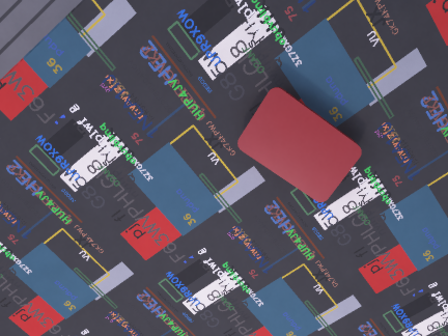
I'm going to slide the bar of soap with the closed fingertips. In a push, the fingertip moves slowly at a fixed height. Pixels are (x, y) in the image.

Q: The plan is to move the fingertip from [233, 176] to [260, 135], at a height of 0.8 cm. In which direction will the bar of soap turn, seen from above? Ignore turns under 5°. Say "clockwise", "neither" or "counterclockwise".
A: clockwise
